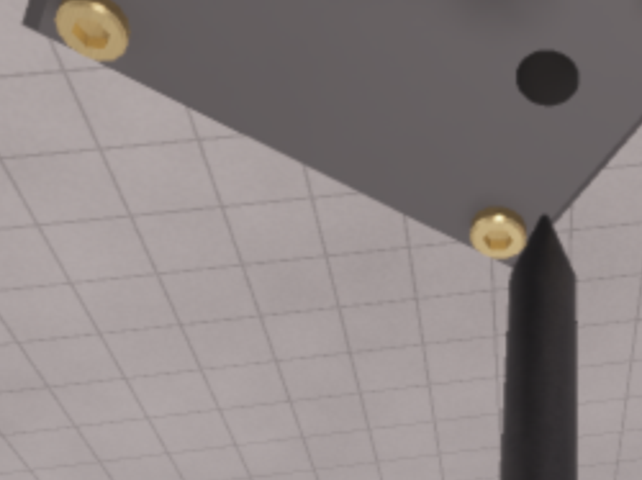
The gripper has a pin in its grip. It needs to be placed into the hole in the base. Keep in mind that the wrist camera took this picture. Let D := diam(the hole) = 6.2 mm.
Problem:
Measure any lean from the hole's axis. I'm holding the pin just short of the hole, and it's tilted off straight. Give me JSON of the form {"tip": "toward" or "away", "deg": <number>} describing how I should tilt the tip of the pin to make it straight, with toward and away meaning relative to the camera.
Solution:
{"tip": "toward", "deg": 6}

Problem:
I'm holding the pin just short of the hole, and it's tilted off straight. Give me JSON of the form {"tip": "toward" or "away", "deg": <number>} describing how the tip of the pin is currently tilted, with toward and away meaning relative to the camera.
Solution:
{"tip": "away", "deg": 6}
